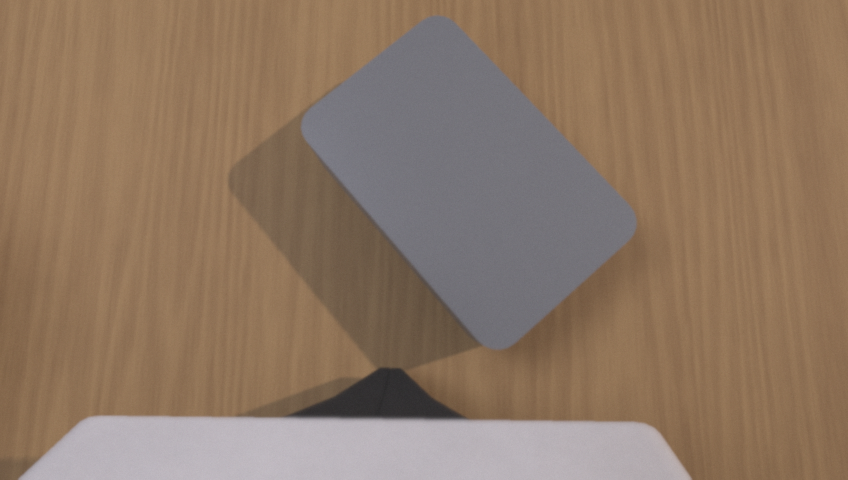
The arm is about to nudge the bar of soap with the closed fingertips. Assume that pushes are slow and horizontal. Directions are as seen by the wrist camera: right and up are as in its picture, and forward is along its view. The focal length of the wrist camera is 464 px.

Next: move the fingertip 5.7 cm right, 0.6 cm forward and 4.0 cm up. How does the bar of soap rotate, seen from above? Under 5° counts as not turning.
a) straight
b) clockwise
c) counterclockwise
c
